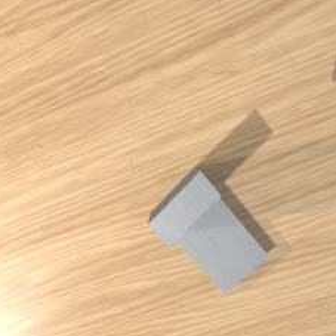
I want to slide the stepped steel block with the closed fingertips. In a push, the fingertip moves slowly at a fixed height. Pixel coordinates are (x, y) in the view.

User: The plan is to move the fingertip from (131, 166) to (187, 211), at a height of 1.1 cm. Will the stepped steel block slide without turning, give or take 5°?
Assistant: Yes
